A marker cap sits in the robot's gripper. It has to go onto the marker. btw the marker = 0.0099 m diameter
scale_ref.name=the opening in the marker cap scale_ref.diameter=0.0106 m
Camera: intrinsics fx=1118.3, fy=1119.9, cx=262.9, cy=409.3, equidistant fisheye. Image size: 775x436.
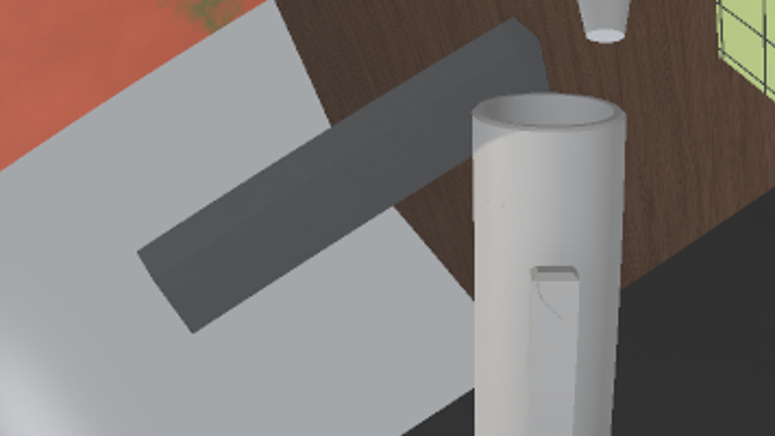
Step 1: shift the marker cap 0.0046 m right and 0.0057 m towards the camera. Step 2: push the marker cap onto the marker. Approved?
Not yet. Swing the marker cap's back end 30° towards the camera, pivoting on its leading end. Then make that move, and push it straight on.
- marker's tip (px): (605, 35)
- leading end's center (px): (548, 109)
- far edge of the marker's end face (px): (605, 42)
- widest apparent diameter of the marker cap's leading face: 154 px
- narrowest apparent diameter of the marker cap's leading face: 36 px
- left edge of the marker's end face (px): (586, 35)
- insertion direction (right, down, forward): [0.04, -1.00, 0.01]
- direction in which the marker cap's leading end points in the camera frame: [-0.08, -0.88, -0.48]
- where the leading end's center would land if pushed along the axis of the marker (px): (548, 59)
